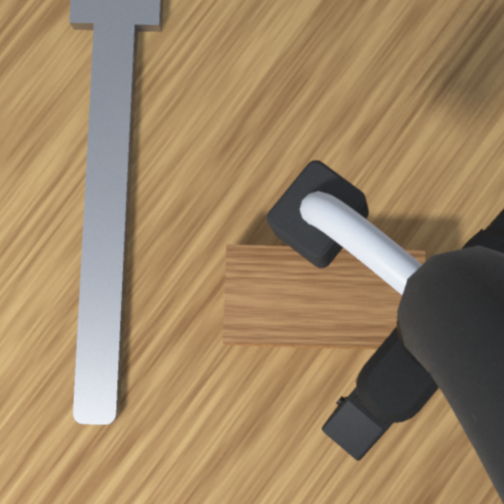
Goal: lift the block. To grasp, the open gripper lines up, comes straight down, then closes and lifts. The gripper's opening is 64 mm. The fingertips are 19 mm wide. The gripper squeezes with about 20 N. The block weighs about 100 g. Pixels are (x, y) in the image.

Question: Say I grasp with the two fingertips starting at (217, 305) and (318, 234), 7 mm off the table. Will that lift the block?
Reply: No
